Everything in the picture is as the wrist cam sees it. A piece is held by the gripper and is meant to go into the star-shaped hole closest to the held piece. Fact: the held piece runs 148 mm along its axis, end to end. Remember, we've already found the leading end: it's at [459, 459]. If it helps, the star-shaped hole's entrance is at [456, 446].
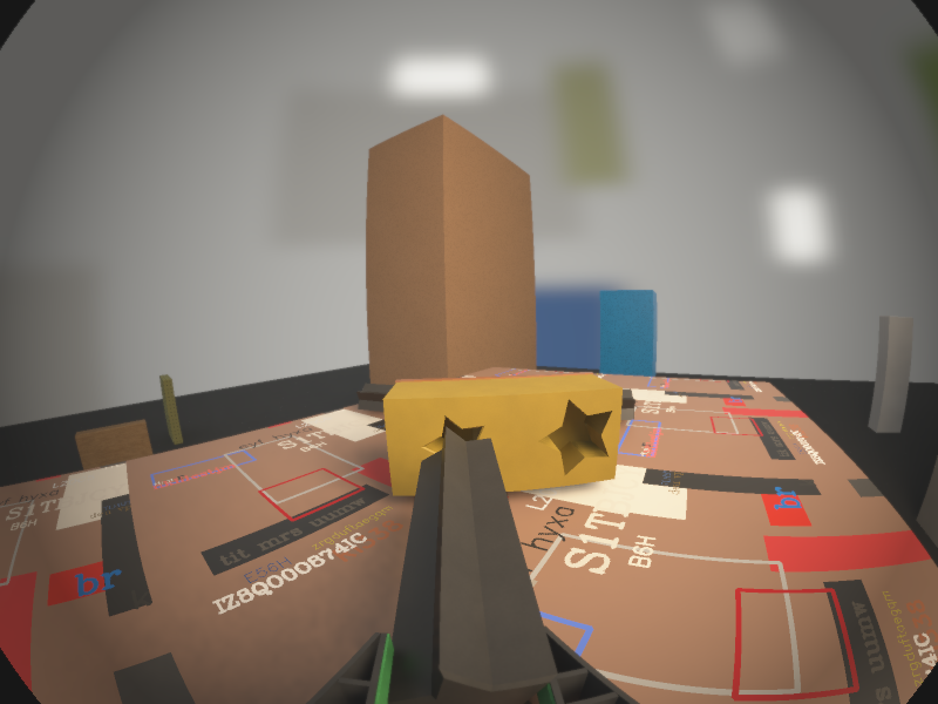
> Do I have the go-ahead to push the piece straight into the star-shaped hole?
Not yet. Tilt the piece's rear end 2° to the near side, pivoting on its leading end. Move the piece 0.0017 m left and 0.0077 m to the far side. Then slide it straight in.
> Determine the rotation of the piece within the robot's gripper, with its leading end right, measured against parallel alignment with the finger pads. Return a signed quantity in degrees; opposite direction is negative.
0
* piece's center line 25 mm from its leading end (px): [460, 479]
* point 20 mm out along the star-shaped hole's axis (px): [457, 457]
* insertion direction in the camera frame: [-0.06, -0.10, 0.99]
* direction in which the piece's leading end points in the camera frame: [-0.06, -0.14, 0.99]
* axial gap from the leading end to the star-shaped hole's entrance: 0.0403 m
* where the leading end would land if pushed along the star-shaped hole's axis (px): [458, 436]
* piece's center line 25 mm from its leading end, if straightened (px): [460, 477]
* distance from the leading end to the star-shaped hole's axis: 0.0079 m
